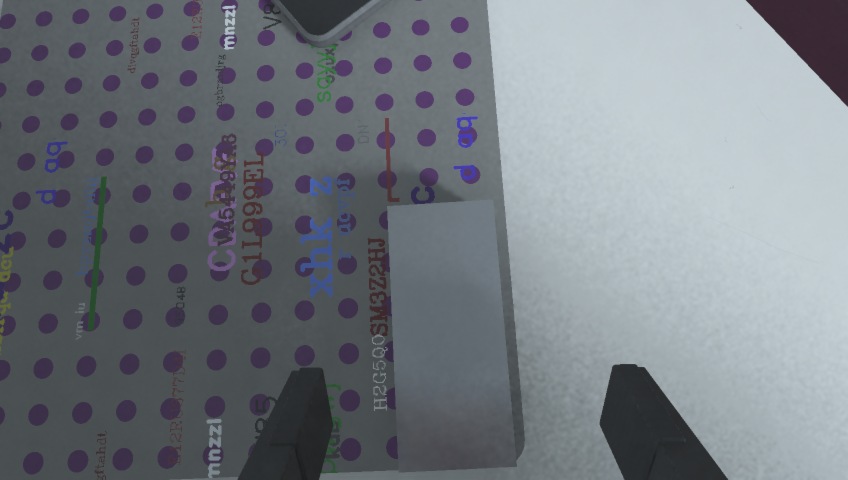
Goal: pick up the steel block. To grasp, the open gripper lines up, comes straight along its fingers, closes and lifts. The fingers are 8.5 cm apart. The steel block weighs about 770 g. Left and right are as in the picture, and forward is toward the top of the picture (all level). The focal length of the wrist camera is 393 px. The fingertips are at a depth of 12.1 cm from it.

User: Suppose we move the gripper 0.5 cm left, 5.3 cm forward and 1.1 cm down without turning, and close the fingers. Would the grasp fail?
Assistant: Yes.

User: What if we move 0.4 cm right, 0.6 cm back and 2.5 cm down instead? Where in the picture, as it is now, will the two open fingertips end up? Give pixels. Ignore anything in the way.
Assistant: [357, 398] and [588, 396]

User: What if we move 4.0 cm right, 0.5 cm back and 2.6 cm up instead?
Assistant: [464, 446] and [825, 444]

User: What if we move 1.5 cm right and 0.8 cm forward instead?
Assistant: [378, 372] and [653, 369]
